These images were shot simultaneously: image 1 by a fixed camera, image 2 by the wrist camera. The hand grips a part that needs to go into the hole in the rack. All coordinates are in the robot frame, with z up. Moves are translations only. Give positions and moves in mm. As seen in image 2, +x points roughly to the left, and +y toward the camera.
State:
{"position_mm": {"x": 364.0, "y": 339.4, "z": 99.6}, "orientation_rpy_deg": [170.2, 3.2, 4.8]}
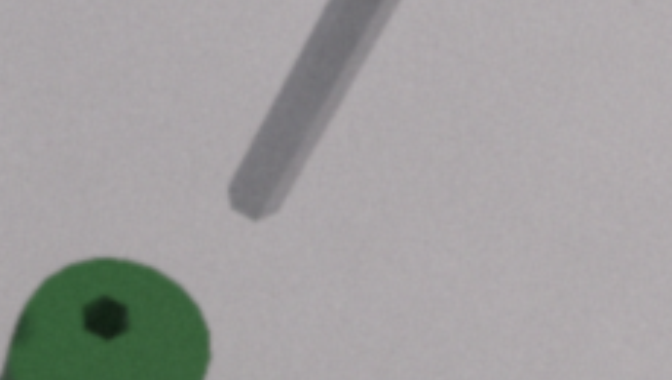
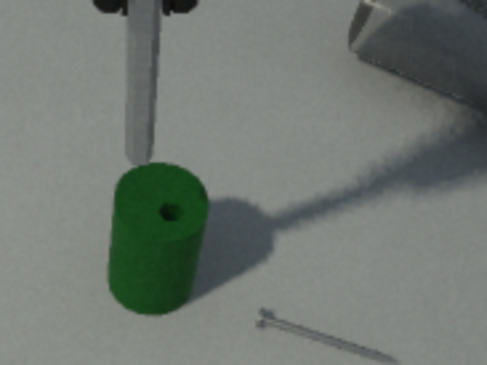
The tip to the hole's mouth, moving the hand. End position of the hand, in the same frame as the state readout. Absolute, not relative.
{"x": 355.4, "y": 332.7, "z": 75.4}
